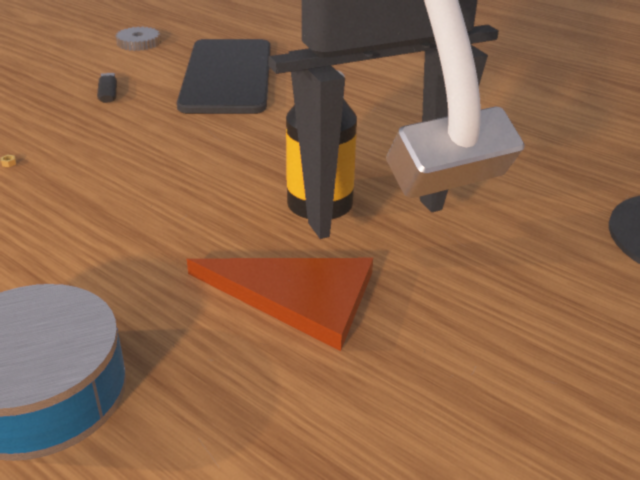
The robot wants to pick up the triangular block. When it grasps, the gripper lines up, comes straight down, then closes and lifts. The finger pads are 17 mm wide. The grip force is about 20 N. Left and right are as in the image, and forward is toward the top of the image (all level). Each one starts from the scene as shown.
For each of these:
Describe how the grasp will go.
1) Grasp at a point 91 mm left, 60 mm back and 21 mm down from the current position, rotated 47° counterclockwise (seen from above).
A finger hits the triangular block on the way in.
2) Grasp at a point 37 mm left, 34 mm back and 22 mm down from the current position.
A finger hits the triangular block on the way in.
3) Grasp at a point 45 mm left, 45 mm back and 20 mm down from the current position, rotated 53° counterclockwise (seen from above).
It's held firmly, and lifts cleanly.
